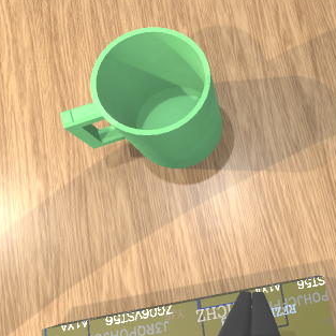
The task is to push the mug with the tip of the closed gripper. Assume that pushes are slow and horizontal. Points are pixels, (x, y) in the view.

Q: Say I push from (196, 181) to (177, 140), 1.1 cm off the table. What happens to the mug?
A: It slides along with almost no turn.
